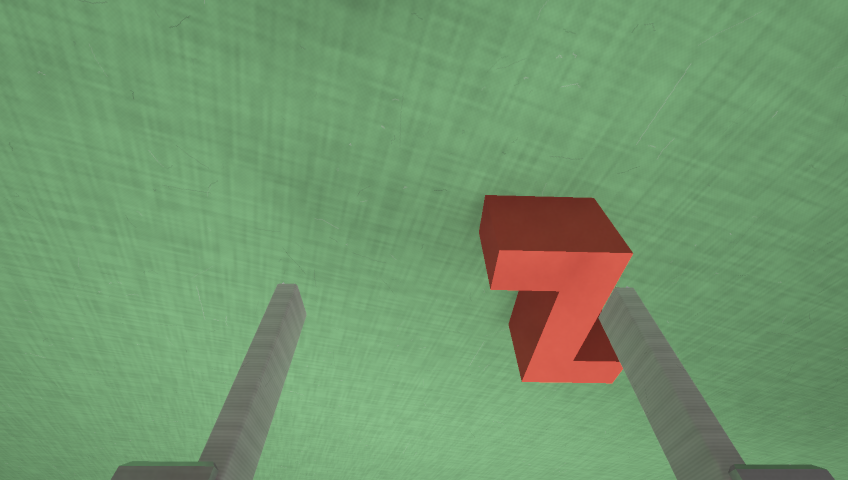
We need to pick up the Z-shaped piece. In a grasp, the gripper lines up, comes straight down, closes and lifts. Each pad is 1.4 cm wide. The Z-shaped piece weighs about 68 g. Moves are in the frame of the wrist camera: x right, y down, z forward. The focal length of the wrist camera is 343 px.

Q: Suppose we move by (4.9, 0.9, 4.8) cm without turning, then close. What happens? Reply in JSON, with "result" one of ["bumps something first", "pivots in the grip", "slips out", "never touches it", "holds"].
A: {"result": "holds"}

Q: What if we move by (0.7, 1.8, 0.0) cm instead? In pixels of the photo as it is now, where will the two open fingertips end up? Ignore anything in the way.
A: (327, 359) and (627, 362)

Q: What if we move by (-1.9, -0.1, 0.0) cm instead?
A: (237, 294) and (538, 297)

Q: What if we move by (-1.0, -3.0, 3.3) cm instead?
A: (306, 202) and (530, 205)

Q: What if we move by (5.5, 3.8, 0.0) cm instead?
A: (497, 430) and (795, 432)

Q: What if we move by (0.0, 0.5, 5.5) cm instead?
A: (347, 286) and (538, 288)

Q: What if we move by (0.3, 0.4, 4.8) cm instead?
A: (350, 287) and (551, 289)

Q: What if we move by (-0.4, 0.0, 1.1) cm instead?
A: (302, 290) and (571, 293)
